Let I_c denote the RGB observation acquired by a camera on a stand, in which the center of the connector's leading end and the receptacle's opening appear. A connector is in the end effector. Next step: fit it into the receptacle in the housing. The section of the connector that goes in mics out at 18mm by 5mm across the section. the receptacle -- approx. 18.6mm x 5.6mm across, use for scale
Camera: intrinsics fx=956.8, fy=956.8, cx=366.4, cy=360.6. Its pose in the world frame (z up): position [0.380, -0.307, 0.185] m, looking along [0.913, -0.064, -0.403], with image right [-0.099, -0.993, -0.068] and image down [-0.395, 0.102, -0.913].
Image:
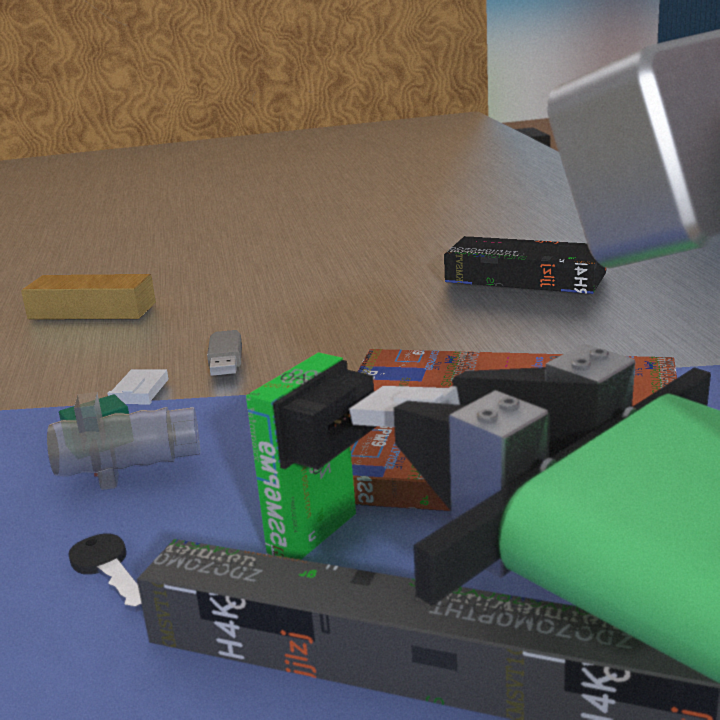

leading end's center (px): [367, 404]
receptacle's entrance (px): [346, 421]
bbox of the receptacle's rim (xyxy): [327, 401, 364, 442]
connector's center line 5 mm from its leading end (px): [381, 405]
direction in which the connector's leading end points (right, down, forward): [-0.80, -0.01, 0.60]
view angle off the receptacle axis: 57 deg
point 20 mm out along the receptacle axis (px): [400, 435]
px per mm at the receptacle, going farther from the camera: 1.8
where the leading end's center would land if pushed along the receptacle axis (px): [344, 398]
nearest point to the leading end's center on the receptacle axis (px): [369, 427]
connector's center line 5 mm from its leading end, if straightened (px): [381, 408]
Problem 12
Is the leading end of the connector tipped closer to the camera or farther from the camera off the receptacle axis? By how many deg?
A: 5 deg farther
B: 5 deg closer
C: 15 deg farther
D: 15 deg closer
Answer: A
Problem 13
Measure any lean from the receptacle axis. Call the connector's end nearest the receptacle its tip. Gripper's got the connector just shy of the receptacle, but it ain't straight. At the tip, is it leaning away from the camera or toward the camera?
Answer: Away
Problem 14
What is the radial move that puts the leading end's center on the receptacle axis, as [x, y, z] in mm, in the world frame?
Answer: [0.0, 0.0, -7.8]
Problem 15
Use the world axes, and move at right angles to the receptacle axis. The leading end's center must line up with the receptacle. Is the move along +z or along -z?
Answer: -z
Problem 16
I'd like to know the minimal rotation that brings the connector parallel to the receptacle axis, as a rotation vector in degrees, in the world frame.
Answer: [8, -7, 0]
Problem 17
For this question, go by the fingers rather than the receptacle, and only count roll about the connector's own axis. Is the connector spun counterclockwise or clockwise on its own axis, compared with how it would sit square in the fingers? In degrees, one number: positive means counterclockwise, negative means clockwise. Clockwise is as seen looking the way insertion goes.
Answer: 1
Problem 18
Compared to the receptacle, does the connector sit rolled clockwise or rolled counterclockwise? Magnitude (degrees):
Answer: clockwise, 1 deg
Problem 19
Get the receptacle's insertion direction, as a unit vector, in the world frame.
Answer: [0.65, 0.76, 0.00]
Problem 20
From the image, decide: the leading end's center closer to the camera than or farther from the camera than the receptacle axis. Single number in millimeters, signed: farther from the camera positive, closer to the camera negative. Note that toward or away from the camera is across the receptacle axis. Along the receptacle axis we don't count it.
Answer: -4
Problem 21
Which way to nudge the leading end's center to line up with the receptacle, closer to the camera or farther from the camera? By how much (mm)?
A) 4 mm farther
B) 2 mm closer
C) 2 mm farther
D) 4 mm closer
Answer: A
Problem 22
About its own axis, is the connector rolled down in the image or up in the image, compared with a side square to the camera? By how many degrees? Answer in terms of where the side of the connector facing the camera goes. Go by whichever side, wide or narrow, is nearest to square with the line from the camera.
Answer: down, 25 deg
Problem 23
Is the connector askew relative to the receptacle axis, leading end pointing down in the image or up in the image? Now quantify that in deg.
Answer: down, 9 deg
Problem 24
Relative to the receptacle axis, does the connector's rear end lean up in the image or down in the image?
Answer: up
